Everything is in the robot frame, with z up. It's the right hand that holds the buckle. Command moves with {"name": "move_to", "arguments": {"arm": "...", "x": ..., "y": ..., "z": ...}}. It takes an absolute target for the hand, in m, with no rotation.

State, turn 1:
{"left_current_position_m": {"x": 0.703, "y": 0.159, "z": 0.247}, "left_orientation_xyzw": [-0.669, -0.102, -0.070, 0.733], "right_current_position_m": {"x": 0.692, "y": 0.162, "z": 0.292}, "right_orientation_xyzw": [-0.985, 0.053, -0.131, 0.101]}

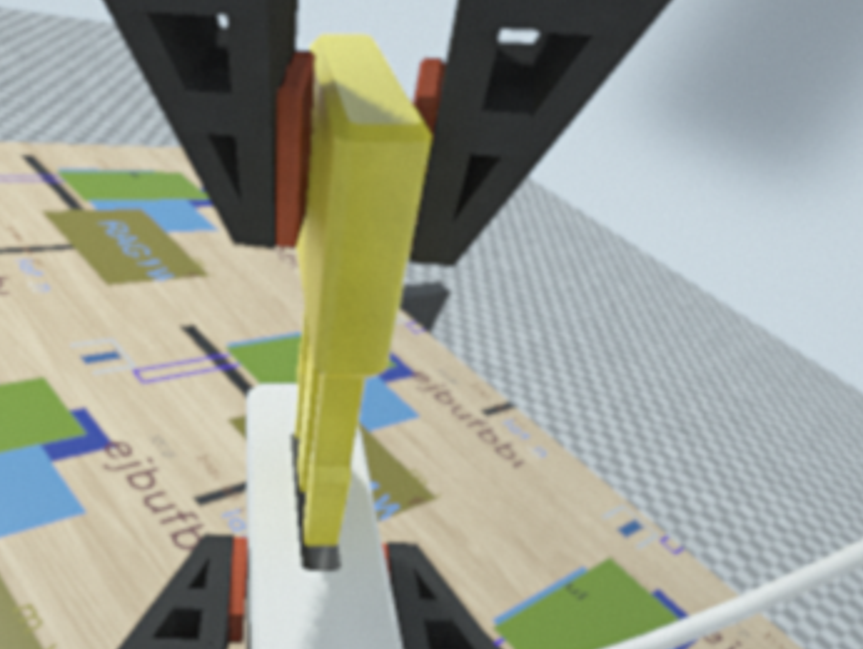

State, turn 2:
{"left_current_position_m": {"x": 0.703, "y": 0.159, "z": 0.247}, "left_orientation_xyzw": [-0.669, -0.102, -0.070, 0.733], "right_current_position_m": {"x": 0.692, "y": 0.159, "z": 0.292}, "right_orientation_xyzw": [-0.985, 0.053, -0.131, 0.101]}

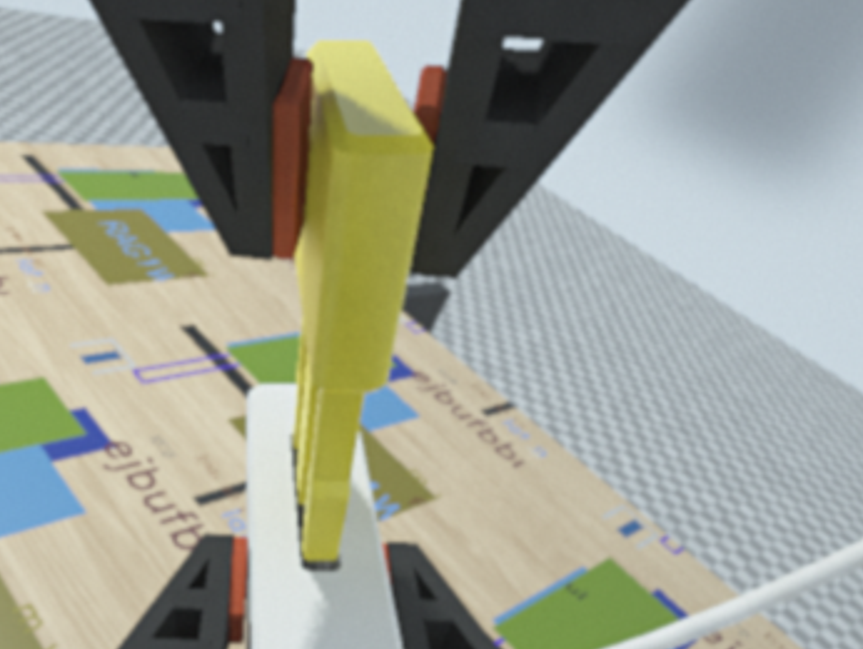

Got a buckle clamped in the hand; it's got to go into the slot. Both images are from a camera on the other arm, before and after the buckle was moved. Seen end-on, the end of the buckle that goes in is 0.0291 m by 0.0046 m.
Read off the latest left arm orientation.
[-0.669, -0.102, -0.070, 0.733]

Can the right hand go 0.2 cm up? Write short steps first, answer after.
Now at {"x": 0.692, "y": 0.159, "z": 0.292}
Move by {"x": 0.000, "y": 0.000, "z": 0.002}
x: 0.692 + 0.000 = 0.692
y: 0.159 + 0.000 = 0.159
z: 0.292 + 0.002 = 0.294
So: {"name": "move_to", "arguments": {"arm": "right", "x": 0.692, "y": 0.159, "z": 0.294}}
